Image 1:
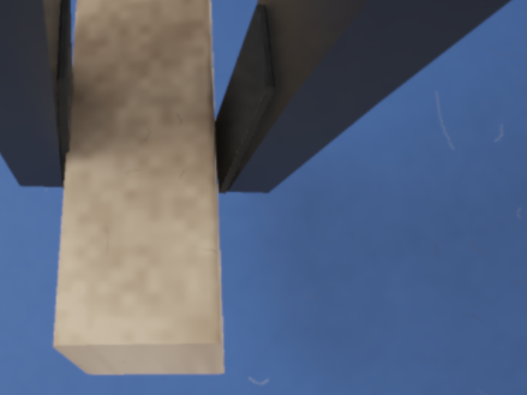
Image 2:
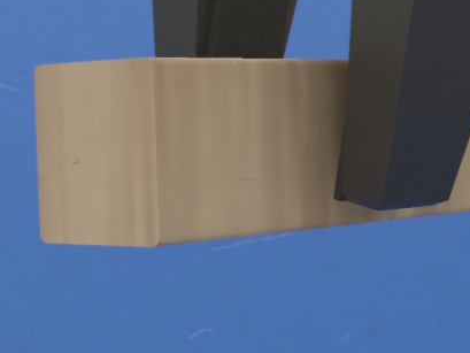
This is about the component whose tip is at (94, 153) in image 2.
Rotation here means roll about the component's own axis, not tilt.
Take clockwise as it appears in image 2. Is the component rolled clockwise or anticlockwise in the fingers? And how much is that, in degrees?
13 degrees anticlockwise
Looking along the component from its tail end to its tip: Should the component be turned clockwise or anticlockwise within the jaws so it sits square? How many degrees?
13 degrees anticlockwise
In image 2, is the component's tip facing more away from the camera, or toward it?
toward
